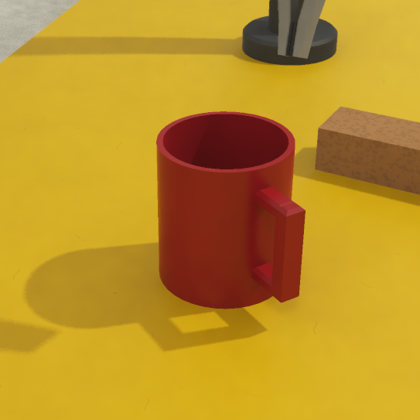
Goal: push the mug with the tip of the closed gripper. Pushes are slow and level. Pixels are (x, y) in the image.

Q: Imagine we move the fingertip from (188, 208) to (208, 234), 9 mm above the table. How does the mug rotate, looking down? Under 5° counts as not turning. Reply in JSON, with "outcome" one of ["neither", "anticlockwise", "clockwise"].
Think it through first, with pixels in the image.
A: In the image, it goes mostly down.
The center of mass is at (229, 222). Projected to the push's height, it's at (228, 262).
The push's line passes through the center of mass.
Pushing down, through the center of mass, slides it with almost no turn.
Answer: {"outcome": "neither"}
